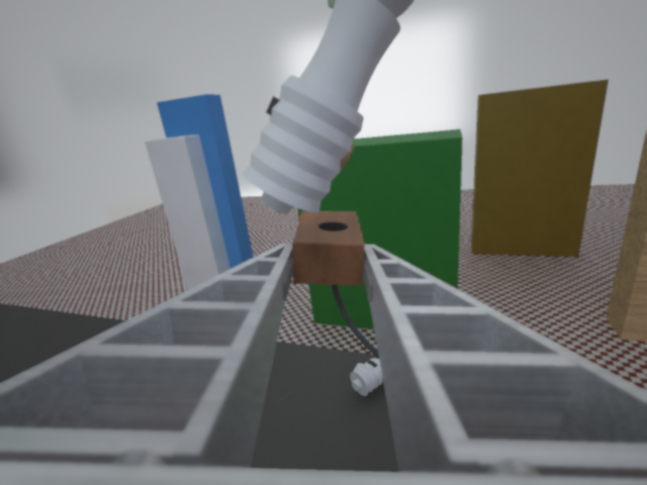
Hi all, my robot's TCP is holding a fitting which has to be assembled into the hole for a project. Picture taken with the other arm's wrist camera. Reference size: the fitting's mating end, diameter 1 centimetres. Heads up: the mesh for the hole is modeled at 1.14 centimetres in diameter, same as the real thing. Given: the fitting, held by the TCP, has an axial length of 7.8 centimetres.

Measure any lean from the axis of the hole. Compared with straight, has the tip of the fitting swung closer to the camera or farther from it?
closer
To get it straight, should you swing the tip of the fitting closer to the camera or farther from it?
farther
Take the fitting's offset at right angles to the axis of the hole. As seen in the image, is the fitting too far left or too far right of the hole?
Too far left
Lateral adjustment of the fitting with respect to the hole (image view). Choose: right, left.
Right
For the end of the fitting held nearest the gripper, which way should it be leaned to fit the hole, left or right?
left
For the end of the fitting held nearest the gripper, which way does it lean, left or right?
right
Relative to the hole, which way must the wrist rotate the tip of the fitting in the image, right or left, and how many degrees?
Right, 27 degrees
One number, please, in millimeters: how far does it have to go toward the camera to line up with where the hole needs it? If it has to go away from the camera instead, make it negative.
-25.6 mm
